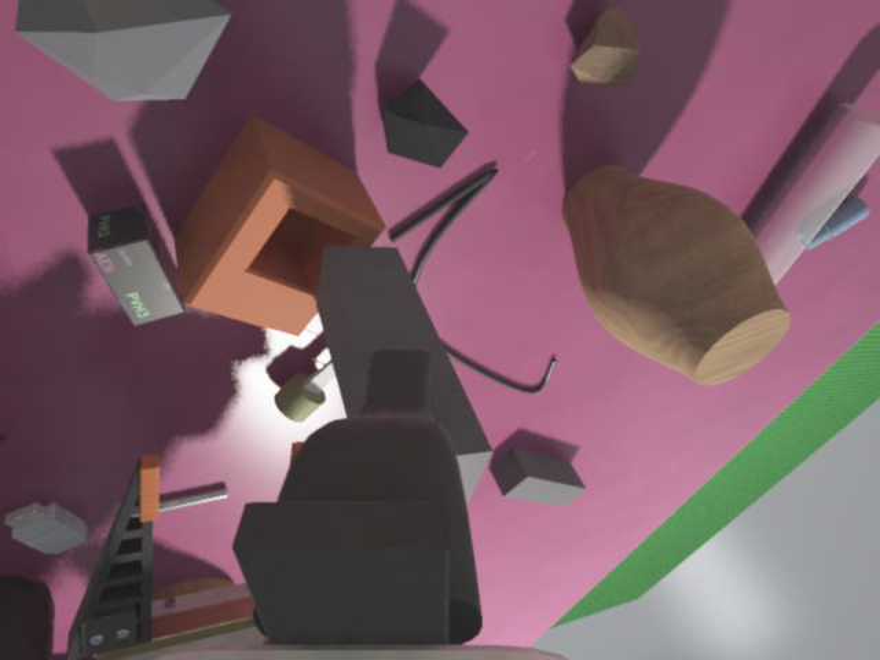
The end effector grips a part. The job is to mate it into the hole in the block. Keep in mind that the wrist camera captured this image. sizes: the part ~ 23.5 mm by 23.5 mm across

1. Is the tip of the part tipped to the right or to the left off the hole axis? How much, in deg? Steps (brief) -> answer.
Tip at (355, 276)
30 mm back along its center line: (378, 338)
If it were straight, that would be at (384, 340)
The difference has a component of 4.7 px to the left
At about 3.44 px/mm, that's 4.7 / 3.44 = 1.4 mm
Its tail end leans asin(1.4 / 30) = 3° that way, so its tip points to the right
Answer: 3° right

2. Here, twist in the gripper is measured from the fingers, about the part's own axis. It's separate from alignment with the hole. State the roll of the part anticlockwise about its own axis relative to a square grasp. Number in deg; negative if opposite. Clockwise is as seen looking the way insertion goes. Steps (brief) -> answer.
Across its tip, its midline runs from (319, 276) to (390, 276)
Square in the fingers, that would run from (319, 282) to (390, 270)
So it's rolled about 13° clockwise
Answer: -13

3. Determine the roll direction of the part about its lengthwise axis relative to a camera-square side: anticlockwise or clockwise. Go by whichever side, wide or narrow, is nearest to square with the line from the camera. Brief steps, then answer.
Across its tip, its midline runs from (319, 276) to (390, 276)
Square to the camera, that would run from (321, 288) to (390, 264)
So it's rolled about 25° clockwise
Answer: Clockwise

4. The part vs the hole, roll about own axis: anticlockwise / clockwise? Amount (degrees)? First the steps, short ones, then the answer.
Across its tip, its midline runs from (319, 276) to (390, 276)
Matched to the hole, that would run from (325, 262) to (383, 289)
So it's rolled about 27° anticlockwise
Answer: 27° anticlockwise

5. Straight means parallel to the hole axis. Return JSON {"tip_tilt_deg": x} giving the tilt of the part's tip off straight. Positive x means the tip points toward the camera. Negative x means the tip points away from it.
{"tip_tilt_deg": -3}

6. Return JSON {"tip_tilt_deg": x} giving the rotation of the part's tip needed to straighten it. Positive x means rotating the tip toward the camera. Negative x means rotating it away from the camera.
{"tip_tilt_deg": 3}

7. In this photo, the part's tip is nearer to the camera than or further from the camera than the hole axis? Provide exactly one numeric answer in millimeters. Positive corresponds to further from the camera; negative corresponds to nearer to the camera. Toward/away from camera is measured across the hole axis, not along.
15.1

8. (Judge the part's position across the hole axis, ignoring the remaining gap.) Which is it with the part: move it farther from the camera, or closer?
Move it closer to the camera, 15.1 mm.
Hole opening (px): (303, 254)
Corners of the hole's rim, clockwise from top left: (290, 209), (355, 239), (314, 293), (248, 269)
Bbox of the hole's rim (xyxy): [248, 209, 355, 293]
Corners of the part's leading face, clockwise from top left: (324, 245), (397, 247), (383, 303), (315, 304)
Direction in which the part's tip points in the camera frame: [-0.32, -0.67, 0.68]
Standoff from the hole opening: 1.2 mm
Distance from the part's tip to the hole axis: 19.7 mm
